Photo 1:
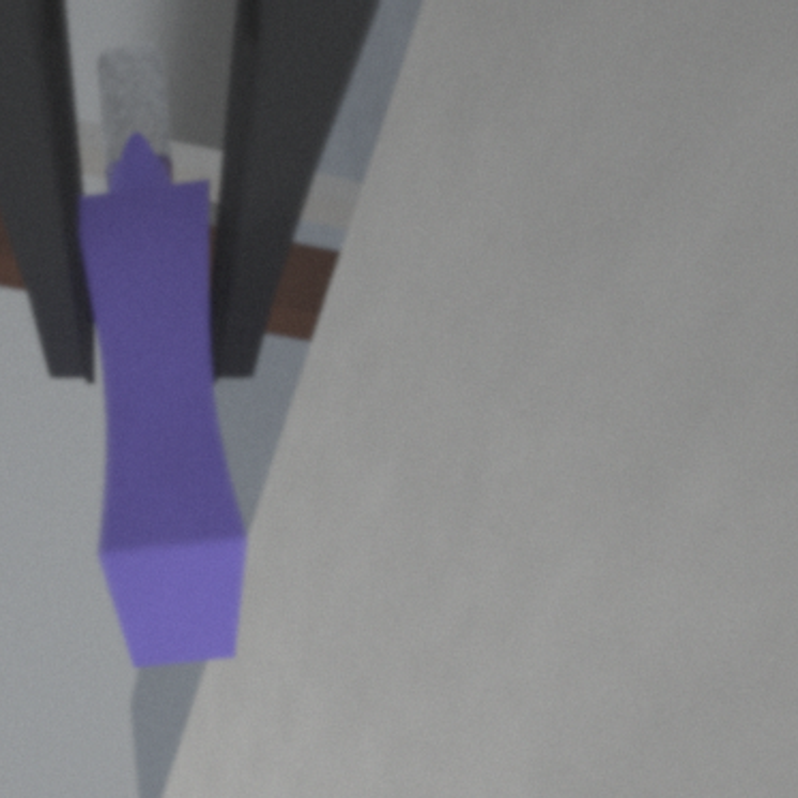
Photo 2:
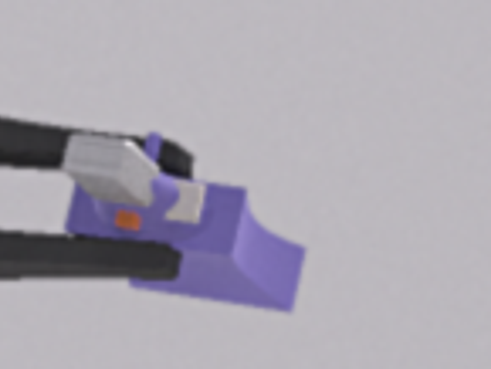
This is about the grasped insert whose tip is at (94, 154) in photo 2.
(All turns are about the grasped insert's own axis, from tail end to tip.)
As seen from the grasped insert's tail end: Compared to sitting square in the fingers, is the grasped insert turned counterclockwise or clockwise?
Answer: Counterclockwise
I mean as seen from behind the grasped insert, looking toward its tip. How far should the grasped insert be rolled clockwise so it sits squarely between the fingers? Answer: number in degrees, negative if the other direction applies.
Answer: 4
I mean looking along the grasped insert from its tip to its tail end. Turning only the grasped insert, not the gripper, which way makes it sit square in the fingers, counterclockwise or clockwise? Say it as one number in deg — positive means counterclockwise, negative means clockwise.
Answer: 4
